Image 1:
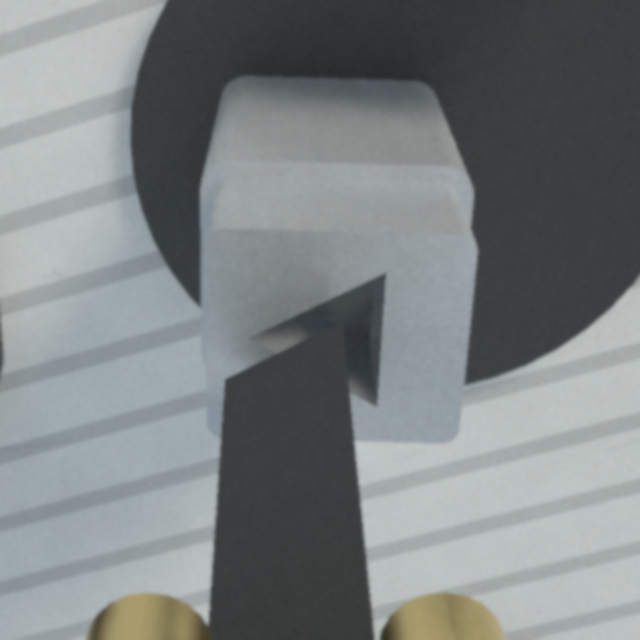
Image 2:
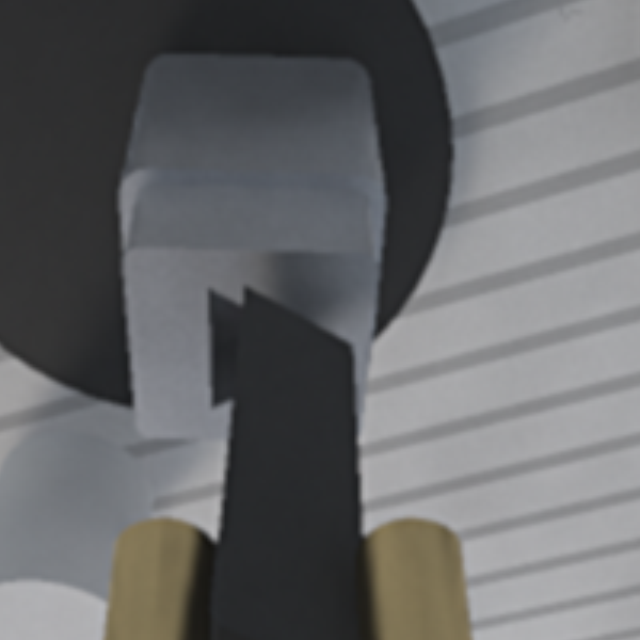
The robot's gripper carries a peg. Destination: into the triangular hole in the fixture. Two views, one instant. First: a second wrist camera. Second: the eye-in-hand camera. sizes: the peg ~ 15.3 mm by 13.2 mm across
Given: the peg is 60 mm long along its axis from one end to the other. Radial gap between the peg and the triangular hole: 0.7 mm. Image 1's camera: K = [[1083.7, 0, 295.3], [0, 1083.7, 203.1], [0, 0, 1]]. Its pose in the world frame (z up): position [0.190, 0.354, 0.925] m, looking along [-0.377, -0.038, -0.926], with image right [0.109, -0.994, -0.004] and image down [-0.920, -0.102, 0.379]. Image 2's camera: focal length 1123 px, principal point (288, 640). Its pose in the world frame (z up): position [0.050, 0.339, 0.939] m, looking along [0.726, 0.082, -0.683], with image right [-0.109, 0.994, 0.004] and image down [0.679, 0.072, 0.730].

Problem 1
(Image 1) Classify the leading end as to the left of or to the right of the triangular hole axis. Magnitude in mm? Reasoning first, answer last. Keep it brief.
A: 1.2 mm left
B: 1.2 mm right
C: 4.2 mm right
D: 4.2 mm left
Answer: Leading end at (302, 375), triangular hole at (337, 340)
Gap along the axis ≈ 2.6 mm
Pushed straight in, it lands at (302, 363)
Its miss has a component of 35.8 px to the left
Scale that way ≈ 8.62 px/mm
Offset = 35.8 / 8.62 = 4.2 mm
=> D
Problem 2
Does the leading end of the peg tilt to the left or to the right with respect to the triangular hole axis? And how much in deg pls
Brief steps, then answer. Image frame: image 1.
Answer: Leading end at (302, 375)
30 mm back along its center line: (310, 572)
If it were straight, that would be at (302, 553)
The difference has a component of 6.2 px to the right
At about 11.21 px/mm, that's 6.2 / 11.21 = 0.6 mm
Its rear end leans asin(0.6 / 30) = 1° that way, so its leading end points to the left
=> Left, 1°
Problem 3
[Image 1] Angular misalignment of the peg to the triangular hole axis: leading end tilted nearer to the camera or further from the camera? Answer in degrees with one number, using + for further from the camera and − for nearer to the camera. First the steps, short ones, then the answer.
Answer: If it were straight, the peg would be seen about 31° from end-on
It's seen about 36° from end-on
Its rear end leans 36 - 31 = 5° further from the camera, so its leading end points nearer to the camera
=> -5
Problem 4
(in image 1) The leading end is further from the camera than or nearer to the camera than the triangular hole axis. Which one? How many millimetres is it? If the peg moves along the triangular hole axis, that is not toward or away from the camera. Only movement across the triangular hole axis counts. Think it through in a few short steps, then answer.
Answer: Image 1: leading end at (302, 375), triangular hole at (337, 340)
Image 2: leading end at (281, 341), triangular hole at (250, 352)
Let g be the gap along the axis, d the offset away from image 1's camera, and s the offset to the right in image 1
s ≈ -4.2 mm
In image 1 it looks 3.7 mm out along the axis: 0.49 g + 0.87 d + 0.03 s = 3.7
In image 2 it looks -1.4 mm out along the axis: 0.54 g - 0.84 d + 0.08 s = -1.4
Solving: g = 2.6 mm, d = 2.9 mm
=> Further, 2.9 mm
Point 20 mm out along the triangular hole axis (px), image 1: (343, 441)
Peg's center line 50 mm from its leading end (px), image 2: (269, 608)
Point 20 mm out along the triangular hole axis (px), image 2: (246, 449)
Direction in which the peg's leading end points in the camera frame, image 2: [0.02, -0.68, 0.74]
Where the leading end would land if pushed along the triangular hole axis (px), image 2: (281, 330)
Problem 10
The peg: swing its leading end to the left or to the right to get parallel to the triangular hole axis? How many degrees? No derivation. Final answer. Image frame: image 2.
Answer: Left, 1°
